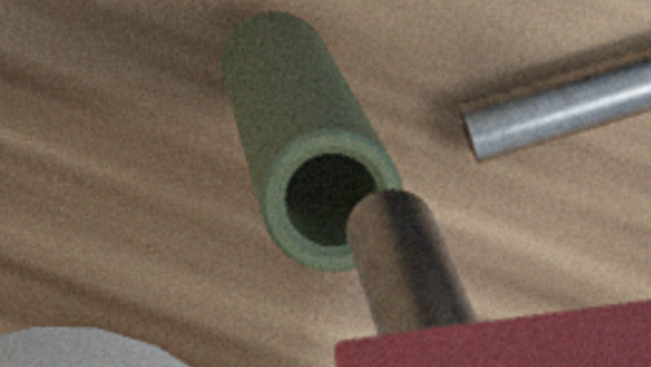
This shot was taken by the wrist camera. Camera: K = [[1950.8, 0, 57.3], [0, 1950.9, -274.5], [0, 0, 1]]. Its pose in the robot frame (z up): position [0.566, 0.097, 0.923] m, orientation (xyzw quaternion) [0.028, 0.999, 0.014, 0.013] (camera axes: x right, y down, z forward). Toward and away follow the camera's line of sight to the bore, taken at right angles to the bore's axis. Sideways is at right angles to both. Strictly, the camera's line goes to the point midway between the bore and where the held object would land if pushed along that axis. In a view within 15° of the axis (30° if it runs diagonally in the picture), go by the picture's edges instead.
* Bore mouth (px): [332, 202]
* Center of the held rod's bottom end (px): [391, 230]
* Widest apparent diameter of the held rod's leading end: 90 px
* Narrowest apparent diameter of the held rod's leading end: 81 px
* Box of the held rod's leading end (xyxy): [346, 189, 435, 271]
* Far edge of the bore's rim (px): [352, 245]
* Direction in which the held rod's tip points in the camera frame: [-0.01, -0.23, 0.97]
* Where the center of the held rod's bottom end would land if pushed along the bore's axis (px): [360, 169]
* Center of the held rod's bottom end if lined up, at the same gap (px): [360, 267]
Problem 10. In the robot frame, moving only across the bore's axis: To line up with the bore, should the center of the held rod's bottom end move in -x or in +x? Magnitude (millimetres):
2.2 mm +x
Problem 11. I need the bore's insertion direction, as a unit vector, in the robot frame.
[0.00, 0.00, -1.00]
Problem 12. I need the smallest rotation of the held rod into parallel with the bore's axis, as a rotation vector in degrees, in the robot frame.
[11, 1, 0]
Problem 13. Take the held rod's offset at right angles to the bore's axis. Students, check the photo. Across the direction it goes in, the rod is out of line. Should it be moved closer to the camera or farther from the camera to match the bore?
Farther
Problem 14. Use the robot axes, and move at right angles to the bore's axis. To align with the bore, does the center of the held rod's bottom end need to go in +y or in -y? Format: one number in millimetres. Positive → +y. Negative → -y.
2.4
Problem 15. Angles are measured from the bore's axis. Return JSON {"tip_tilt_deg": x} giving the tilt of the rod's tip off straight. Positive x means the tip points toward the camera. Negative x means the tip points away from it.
{"tip_tilt_deg": 11}
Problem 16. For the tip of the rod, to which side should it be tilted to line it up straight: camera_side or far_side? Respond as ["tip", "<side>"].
["tip", "far_side"]
